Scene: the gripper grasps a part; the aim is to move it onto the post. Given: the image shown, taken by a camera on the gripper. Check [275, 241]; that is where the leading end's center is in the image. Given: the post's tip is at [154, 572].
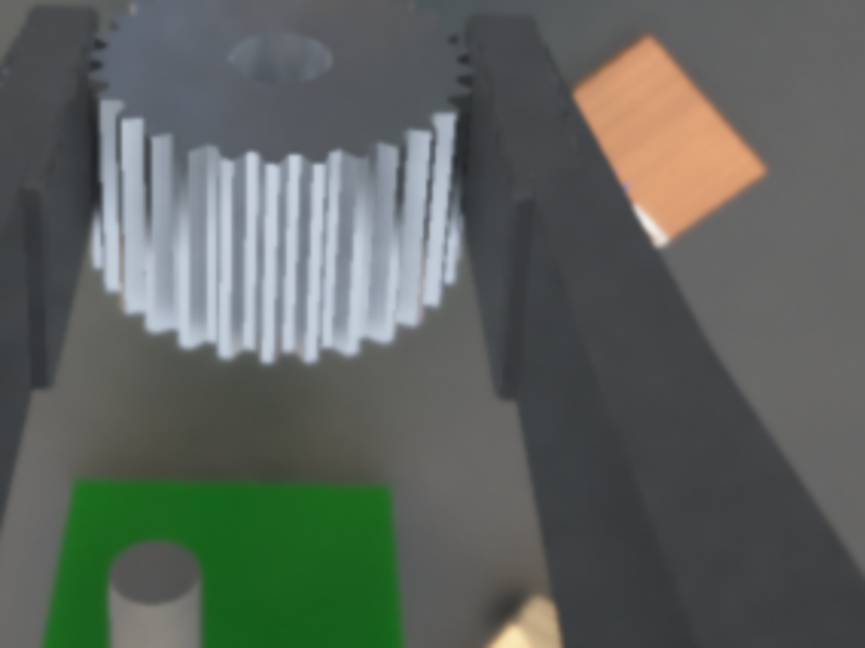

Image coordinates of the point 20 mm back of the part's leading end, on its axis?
[280, 61]
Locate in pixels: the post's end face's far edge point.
[156, 541]
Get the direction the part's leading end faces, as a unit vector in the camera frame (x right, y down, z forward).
[-0.03, 0.89, 0.45]
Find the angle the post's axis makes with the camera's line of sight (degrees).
48 deg
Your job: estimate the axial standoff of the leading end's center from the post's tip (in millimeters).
34 mm
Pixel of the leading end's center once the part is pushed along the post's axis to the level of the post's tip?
[270, 526]
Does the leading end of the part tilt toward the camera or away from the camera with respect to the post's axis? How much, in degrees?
away, 5 deg
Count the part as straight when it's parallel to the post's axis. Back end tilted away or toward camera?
toward
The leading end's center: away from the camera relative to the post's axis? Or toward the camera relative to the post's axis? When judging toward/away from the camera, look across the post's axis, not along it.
away
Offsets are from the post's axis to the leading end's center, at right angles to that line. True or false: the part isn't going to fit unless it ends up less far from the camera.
True
